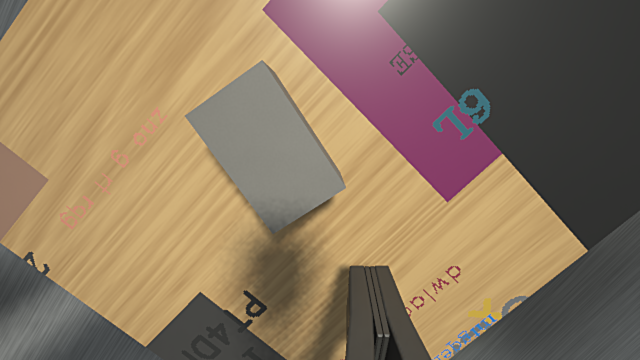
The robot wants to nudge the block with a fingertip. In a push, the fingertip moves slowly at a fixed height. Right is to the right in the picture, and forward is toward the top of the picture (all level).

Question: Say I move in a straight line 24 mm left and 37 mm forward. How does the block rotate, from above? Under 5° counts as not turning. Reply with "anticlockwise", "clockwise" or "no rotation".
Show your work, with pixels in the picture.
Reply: The push goes from (366, 286) to (305, 196).
In the picture, it goes mostly up.
The center of mass is at (273, 148).
The push's line passes through the center of mass.
Pushing up, through the center of mass, slides it with almost no turn.
Answer: no rotation

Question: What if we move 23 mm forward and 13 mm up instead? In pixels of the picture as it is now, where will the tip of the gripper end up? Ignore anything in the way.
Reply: (375, 249)

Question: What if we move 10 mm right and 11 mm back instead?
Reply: (389, 311)

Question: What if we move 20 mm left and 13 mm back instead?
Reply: (316, 315)
